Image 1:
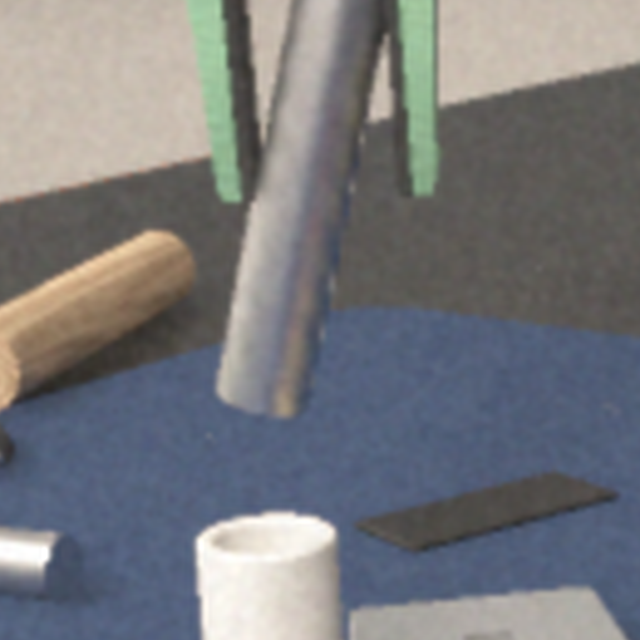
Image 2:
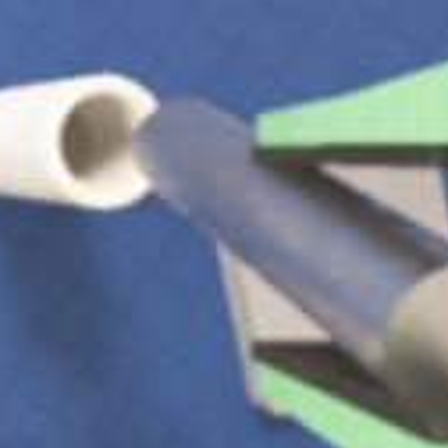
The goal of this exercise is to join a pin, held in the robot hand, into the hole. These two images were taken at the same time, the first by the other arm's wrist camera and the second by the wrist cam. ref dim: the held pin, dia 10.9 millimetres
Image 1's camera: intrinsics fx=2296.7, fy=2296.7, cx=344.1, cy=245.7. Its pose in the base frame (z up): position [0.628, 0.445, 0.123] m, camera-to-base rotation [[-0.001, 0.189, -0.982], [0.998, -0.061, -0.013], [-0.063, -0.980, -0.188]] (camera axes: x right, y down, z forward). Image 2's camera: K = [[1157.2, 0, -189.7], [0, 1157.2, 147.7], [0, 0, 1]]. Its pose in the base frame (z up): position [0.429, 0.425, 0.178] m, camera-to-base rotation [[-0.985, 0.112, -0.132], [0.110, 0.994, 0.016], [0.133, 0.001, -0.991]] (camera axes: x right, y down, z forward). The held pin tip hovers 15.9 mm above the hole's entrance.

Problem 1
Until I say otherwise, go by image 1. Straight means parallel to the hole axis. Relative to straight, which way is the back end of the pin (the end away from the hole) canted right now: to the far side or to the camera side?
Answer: Camera side

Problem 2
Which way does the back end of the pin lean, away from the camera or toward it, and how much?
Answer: Toward the camera, 6 degrees.

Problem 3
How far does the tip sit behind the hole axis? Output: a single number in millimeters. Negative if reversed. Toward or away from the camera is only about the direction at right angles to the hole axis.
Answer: 1.9

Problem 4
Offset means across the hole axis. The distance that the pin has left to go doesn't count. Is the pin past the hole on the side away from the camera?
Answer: Yes

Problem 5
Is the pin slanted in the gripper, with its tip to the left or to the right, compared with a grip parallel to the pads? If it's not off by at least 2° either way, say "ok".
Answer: Left
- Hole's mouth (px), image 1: (266, 535)
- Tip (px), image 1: (263, 397)
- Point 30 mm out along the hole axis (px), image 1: (247, 281)
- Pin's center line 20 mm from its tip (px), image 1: (295, 233)
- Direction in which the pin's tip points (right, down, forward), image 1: [-0.19, 0.94, 0.27]
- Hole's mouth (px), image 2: (106, 142)
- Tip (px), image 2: (179, 145)
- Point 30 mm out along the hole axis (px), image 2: (224, 141)
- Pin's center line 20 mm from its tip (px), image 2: (259, 201)
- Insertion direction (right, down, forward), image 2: [-0.13, 0.00, 0.99]
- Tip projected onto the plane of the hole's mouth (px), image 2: (122, 145)
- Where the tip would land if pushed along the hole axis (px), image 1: (272, 530)
